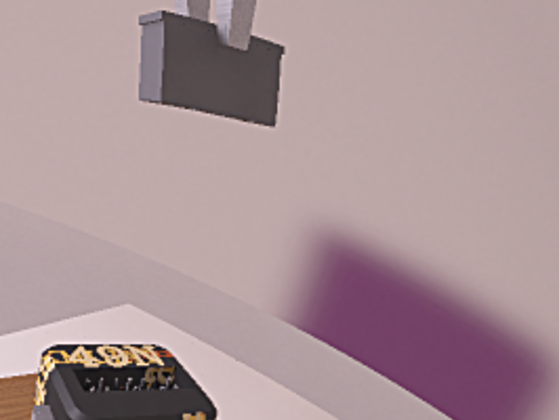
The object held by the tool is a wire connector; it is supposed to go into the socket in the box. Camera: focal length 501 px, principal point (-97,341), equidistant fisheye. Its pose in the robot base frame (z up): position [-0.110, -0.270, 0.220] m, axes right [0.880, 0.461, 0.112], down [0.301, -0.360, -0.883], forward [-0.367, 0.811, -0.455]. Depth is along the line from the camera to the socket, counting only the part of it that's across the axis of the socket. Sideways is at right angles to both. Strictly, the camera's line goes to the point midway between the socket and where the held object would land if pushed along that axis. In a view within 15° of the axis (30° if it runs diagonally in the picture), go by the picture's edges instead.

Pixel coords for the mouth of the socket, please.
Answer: (134,378)
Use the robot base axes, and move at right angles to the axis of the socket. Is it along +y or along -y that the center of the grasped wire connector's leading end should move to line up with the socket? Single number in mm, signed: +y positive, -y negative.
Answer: -4
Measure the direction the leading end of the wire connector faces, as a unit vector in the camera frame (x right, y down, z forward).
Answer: [0.00, 0.89, 0.46]
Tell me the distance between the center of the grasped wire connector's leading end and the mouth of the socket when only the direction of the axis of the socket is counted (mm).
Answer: 69
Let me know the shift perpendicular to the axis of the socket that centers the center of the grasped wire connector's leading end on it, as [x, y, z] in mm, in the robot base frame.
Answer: [-7.1, -3.6, -0.9]
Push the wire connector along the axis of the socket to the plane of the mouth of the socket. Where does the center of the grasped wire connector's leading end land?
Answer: (160,377)
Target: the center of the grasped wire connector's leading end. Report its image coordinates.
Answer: (209,112)
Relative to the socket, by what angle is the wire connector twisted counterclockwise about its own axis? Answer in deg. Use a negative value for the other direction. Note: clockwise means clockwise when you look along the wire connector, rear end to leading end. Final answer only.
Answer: 0
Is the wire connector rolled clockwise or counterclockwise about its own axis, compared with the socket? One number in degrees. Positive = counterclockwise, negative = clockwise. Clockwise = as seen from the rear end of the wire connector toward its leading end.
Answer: 0
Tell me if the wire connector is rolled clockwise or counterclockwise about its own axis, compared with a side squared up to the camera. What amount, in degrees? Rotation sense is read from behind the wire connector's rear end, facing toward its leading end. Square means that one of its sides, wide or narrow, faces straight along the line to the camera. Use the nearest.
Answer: 33° counterclockwise
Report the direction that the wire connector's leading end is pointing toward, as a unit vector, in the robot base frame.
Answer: [0.10, 0.06, -0.99]
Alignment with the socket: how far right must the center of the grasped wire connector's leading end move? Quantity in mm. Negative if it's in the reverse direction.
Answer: -7
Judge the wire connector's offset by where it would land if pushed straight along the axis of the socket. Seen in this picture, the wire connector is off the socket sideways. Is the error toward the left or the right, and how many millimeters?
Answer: Toward the right, 7 mm
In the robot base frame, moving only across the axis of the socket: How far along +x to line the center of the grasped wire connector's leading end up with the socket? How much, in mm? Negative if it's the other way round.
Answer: -7
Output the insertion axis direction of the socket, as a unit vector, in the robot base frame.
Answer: [0.10, 0.06, -0.99]
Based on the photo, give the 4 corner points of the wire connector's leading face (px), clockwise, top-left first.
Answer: (138,100), (160,102), (275,127), (248,122)
